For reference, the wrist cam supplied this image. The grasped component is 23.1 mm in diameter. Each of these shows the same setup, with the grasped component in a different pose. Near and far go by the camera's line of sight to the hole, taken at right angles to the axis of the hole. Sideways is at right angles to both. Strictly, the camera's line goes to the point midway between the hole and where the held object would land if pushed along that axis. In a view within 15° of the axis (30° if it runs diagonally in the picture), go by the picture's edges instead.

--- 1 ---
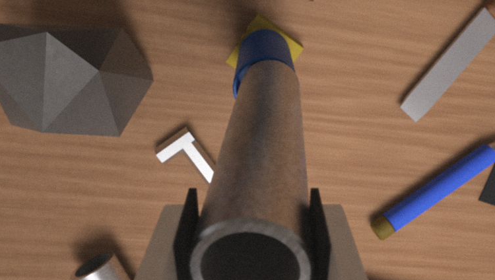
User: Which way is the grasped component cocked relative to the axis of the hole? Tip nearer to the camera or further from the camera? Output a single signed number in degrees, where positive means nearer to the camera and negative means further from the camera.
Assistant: 0
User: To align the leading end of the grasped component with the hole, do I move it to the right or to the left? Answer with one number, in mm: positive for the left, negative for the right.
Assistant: 2
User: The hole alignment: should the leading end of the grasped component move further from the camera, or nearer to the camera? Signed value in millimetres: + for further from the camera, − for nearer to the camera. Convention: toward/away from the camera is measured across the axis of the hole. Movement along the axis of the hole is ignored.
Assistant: 1

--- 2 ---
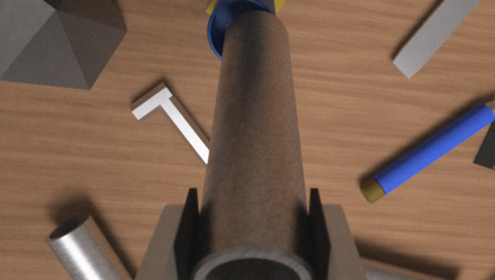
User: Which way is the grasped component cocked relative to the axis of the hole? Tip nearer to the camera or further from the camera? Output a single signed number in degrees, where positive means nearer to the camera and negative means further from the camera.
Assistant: 10
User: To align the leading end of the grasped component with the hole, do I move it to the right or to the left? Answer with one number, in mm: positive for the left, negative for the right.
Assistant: 5
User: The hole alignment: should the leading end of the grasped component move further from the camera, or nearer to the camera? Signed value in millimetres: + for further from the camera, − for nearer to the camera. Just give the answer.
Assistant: -2

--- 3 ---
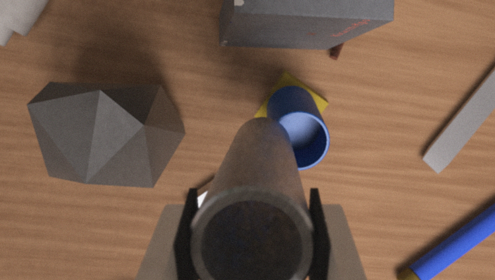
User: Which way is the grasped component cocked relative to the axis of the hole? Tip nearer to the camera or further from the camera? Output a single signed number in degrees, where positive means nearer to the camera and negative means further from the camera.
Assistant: -9
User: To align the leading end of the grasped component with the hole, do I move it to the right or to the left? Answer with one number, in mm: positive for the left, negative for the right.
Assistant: -15

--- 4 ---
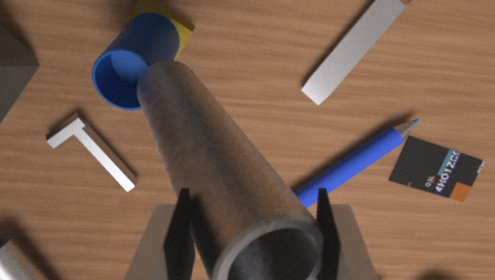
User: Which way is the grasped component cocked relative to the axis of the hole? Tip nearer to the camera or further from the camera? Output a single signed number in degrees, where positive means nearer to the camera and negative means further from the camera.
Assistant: -16
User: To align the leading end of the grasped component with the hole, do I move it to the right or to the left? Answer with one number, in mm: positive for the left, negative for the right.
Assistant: 15
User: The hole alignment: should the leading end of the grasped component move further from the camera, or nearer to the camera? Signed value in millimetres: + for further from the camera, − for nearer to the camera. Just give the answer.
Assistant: 10

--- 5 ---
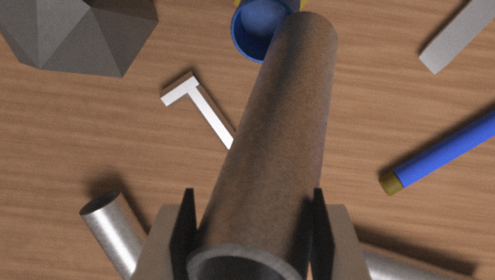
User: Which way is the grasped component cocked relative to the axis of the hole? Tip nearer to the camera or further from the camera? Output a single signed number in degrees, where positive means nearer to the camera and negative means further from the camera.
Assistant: 8
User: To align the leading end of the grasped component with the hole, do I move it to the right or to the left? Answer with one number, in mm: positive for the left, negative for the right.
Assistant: 15

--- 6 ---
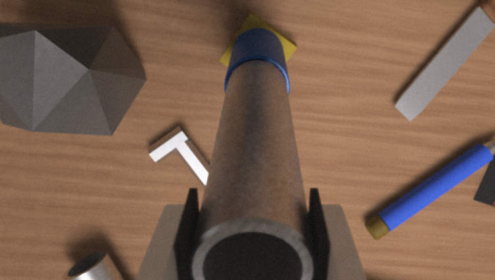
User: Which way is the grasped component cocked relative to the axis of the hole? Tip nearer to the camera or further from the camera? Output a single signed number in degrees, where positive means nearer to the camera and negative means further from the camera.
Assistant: 0
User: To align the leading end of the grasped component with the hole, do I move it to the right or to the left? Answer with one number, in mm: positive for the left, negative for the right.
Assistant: 0
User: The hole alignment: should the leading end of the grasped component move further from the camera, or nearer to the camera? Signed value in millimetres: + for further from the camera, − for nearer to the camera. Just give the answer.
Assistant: 0

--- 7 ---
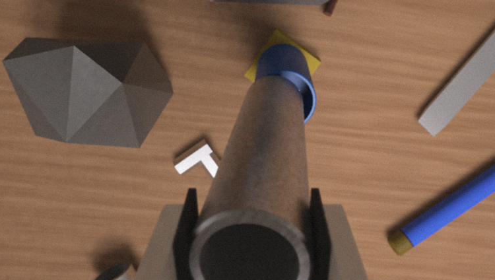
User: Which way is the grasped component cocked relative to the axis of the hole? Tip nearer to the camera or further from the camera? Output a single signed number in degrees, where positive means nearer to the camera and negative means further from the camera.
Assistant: -2
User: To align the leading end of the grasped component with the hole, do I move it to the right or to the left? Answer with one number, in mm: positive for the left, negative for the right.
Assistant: -4
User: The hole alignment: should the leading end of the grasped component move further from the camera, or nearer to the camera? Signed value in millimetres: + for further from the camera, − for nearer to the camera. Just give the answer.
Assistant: 0

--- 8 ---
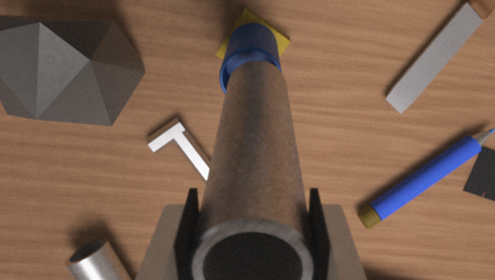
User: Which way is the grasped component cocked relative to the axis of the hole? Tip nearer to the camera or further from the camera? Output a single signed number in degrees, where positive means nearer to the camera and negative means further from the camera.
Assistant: 0
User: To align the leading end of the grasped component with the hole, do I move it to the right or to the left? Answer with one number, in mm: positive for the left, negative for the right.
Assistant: 3
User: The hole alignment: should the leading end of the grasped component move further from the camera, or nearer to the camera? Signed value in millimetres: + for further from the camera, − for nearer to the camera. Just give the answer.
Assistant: -1
